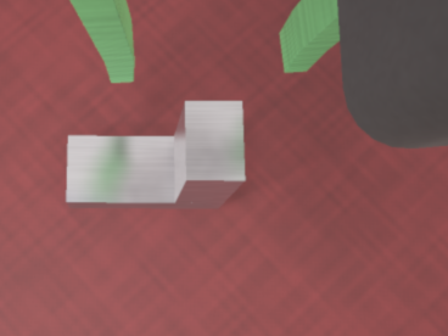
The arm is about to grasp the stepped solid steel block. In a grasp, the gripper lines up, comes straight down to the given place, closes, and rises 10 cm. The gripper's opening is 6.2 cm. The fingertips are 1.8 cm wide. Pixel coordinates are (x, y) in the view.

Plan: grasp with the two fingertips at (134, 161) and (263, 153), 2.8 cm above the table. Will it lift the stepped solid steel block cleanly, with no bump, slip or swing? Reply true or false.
true
